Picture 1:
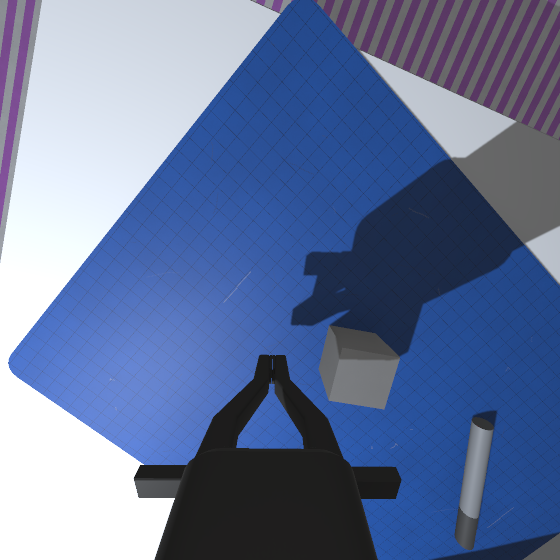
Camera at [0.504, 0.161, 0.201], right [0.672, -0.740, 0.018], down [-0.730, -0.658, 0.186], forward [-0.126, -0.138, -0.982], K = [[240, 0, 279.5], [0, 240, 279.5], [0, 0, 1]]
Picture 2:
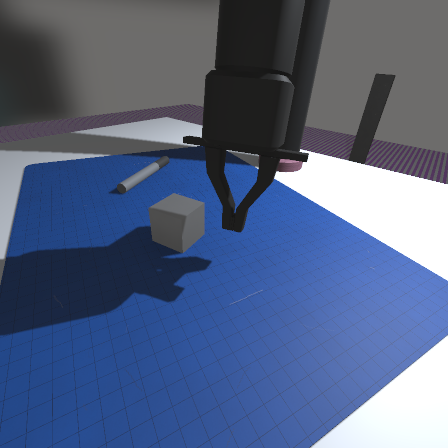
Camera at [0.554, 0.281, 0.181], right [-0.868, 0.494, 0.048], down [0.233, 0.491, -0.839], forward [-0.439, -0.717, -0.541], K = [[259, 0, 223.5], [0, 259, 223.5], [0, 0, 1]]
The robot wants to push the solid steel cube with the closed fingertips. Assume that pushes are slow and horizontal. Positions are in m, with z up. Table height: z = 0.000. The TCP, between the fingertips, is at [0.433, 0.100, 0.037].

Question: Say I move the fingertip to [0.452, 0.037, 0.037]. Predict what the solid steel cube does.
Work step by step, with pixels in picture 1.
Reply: The push goes from [272, 362] to [349, 395].
In picture 1, it goes mostly right.
The center of mass is at [354, 363]. Projected to the push's height, it's at [360, 374].
The push's line passes below the center of mass.
Pushing right, below the center of mass, turns it counterclockwise.
Answer: It slides, and turns counterclockwise by about 40° (seen from above).
